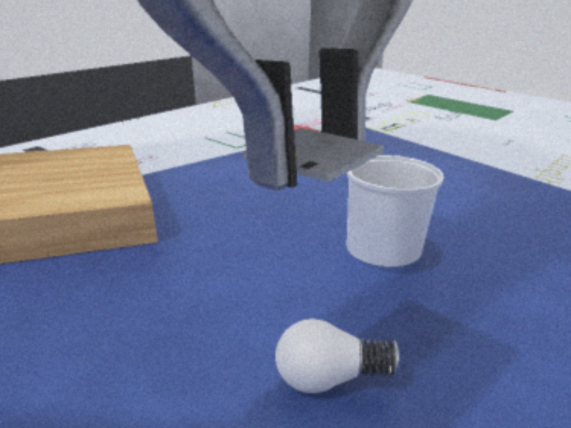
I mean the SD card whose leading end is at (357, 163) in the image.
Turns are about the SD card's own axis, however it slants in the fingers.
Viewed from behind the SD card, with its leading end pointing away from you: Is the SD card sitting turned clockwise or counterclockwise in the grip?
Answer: clockwise
